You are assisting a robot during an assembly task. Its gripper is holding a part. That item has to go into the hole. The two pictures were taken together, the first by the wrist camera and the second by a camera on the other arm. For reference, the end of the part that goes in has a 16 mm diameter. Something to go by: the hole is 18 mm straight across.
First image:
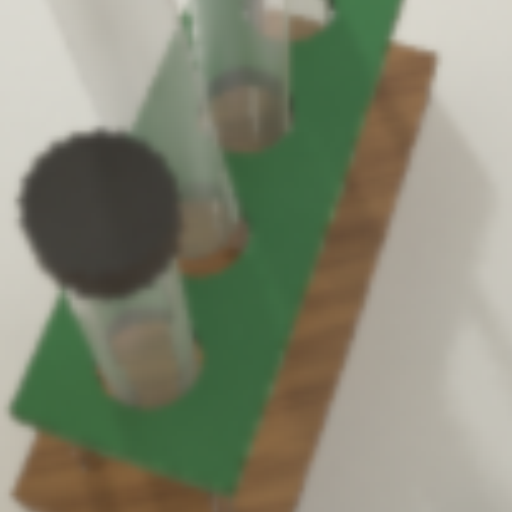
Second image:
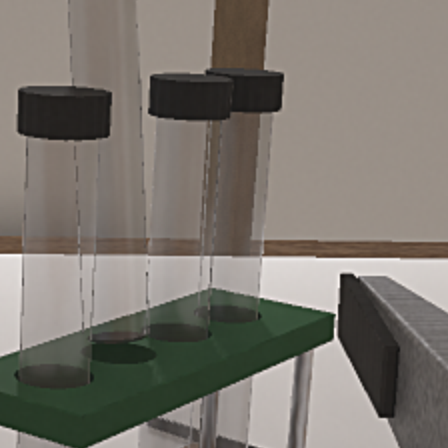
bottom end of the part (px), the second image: (116, 337)
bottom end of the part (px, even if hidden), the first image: (192, 219)
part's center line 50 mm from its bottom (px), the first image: (132, 58)
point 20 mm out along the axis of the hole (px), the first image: (191, 178)
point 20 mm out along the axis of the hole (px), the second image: (122, 271)
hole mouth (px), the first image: (198, 228)
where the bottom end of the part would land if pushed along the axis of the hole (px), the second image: (115, 352)
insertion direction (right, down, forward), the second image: [-0.04, 0.96, 0.27]
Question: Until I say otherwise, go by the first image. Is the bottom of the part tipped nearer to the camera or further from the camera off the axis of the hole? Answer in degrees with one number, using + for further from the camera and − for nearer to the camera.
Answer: -3.8
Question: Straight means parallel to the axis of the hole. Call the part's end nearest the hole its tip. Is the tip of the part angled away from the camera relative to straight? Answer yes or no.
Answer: no
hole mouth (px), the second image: (118, 352)
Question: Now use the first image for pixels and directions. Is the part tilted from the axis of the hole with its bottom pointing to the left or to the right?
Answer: right
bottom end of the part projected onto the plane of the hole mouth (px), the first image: (194, 227)
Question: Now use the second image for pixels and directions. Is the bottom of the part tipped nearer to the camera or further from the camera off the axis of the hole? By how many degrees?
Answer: nearer, 4.4 deg
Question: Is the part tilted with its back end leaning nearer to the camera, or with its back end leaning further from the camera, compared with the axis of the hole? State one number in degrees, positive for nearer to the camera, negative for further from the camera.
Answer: -4.4
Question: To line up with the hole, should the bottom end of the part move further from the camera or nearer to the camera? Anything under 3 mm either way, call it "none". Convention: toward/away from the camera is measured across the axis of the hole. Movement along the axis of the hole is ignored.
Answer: none
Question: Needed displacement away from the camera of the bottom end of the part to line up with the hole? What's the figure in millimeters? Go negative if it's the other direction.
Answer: 0
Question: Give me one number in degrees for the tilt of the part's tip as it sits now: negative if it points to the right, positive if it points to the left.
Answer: -5.1°
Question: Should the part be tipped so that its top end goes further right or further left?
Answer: right
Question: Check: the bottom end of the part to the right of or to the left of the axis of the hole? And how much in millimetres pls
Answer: left, 1 mm
